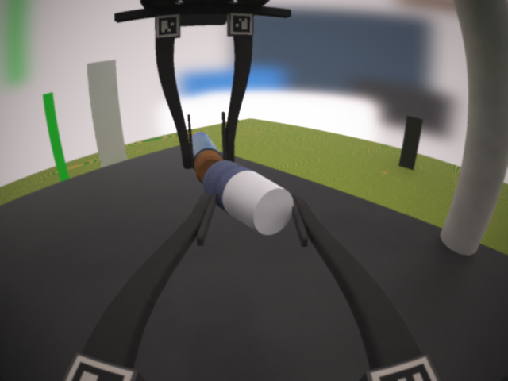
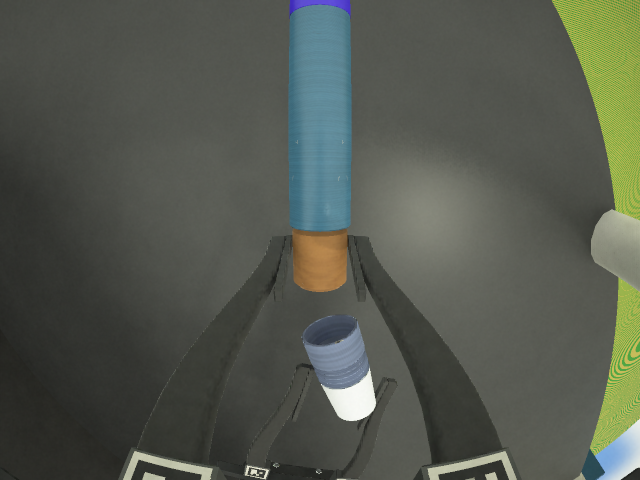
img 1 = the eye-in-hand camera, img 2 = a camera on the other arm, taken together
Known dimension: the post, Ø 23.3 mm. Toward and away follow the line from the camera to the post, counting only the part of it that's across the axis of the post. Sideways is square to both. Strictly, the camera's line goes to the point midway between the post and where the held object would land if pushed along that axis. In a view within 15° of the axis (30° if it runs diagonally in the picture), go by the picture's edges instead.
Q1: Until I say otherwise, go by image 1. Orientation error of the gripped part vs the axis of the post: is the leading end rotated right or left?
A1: left
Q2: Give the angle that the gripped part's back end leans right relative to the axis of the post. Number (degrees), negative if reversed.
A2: 16
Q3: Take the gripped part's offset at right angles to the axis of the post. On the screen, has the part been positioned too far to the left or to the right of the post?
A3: It has been positioned too far to the right.
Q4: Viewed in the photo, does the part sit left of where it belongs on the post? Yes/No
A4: No
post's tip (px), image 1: (211, 172)
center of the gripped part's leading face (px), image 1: (223, 181)
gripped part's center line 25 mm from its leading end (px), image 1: (242, 193)
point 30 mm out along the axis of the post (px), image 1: (217, 185)
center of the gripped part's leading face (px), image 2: (329, 329)
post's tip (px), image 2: (320, 283)
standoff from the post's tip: 24 mm
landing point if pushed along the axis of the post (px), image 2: (329, 282)
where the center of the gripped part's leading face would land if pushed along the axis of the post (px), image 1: (217, 171)
